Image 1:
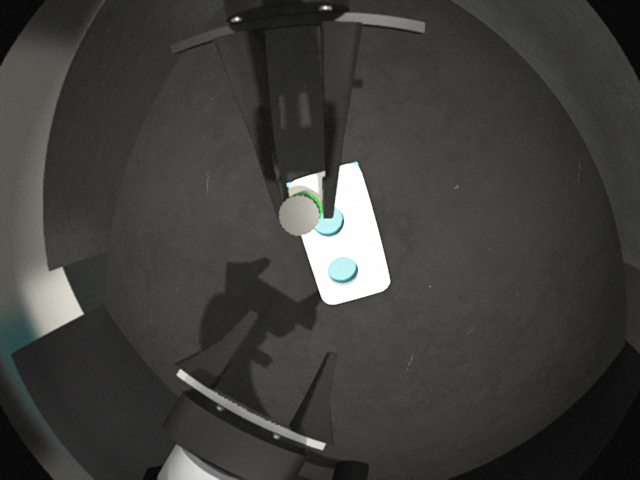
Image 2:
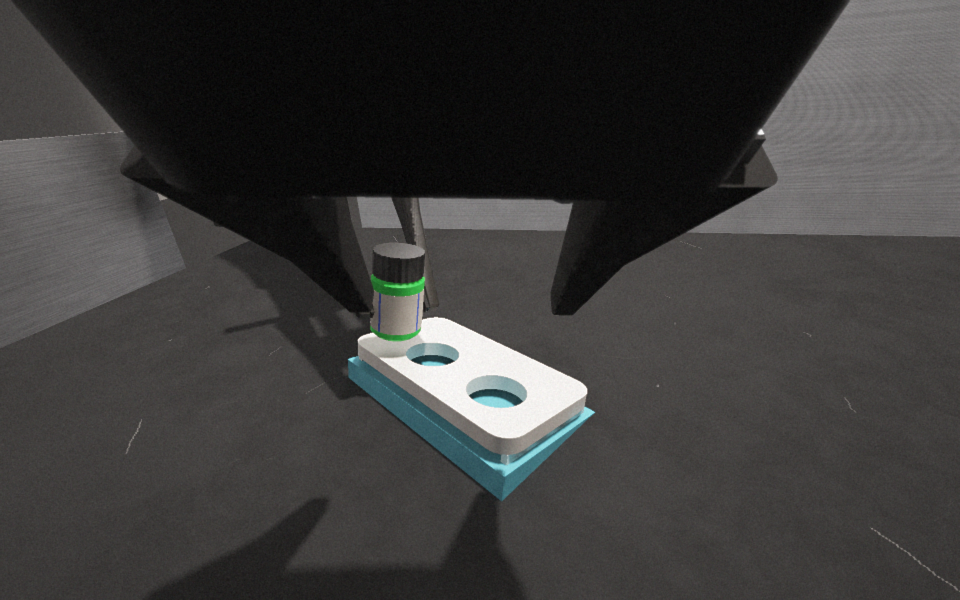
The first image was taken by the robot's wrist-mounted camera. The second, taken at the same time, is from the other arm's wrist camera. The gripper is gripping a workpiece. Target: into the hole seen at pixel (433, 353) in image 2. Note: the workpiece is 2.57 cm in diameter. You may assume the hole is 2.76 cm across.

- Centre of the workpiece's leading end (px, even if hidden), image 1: [307, 206]
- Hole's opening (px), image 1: [328, 221]
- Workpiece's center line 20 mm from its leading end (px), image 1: [304, 210]
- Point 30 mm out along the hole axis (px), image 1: [327, 225]
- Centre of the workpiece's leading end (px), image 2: [395, 330]
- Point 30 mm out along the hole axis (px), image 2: [435, 298]
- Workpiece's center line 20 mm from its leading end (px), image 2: [397, 295]
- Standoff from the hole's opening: 9.8 mm
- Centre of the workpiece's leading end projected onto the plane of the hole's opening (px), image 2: [395, 348]
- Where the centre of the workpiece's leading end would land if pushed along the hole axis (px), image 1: [308, 206]
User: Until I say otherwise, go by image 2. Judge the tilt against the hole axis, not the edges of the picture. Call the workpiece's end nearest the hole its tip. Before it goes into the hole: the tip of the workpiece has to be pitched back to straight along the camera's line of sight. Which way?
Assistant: Toward the lens
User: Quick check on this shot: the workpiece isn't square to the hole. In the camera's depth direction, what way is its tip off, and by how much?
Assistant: Away from the camera, 5°
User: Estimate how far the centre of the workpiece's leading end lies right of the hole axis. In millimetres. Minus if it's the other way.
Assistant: -19.2
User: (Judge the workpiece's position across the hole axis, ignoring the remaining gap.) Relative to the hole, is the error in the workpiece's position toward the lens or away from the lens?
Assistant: Away from the lens
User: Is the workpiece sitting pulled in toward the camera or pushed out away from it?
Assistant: Pushed out away from the camera, 6.3 mm.
